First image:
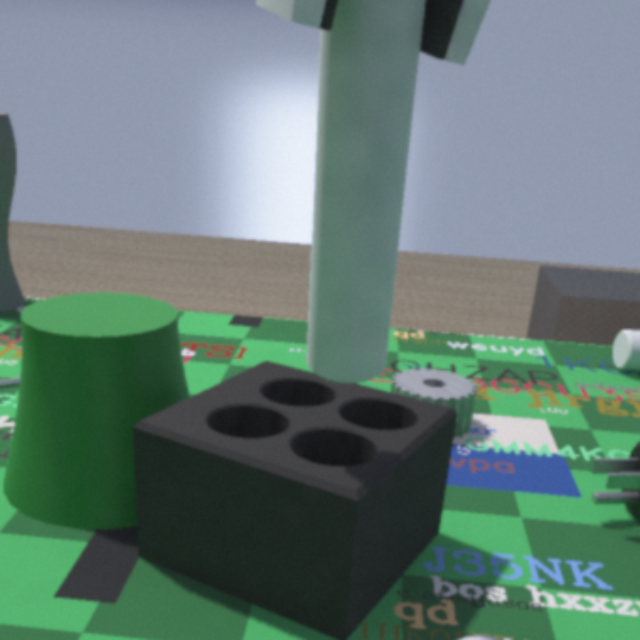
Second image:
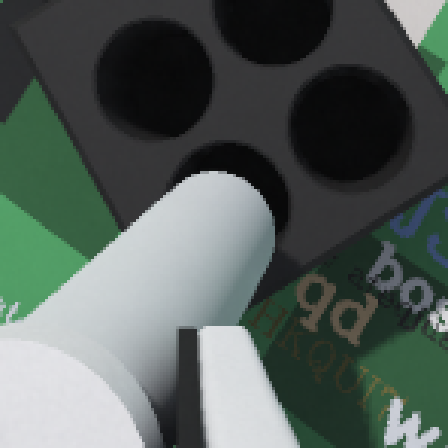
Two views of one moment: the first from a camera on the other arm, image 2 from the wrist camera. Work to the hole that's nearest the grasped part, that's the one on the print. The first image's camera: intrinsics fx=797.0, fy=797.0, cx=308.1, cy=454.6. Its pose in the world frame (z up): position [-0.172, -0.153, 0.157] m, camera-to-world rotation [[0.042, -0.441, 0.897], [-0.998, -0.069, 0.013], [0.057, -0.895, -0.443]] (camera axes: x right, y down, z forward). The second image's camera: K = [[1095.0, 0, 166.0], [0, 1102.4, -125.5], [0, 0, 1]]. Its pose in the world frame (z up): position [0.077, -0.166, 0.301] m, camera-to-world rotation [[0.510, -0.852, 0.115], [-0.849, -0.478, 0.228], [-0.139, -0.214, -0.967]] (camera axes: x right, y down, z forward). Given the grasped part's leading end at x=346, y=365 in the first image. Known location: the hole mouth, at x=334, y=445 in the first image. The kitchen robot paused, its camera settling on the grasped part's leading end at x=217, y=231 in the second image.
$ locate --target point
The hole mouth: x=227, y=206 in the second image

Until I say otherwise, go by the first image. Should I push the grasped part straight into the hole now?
Not yet. Tilt the grasped part's rear end 9° farther from the camera, pivoting on its tip. Shift the grasped part 1.5 mm left and 1.9 mm farther from the camera. Then slide it straight in.
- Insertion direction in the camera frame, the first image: [-0.06, 0.89, 0.44]
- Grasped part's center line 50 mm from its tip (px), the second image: x=157, y=307
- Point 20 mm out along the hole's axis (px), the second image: x=219, y=214
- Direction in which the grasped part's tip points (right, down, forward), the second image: [0.23, 0.09, 0.97]
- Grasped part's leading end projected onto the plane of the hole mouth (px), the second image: x=228, y=218
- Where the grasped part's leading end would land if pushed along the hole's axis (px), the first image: x=339, y=448
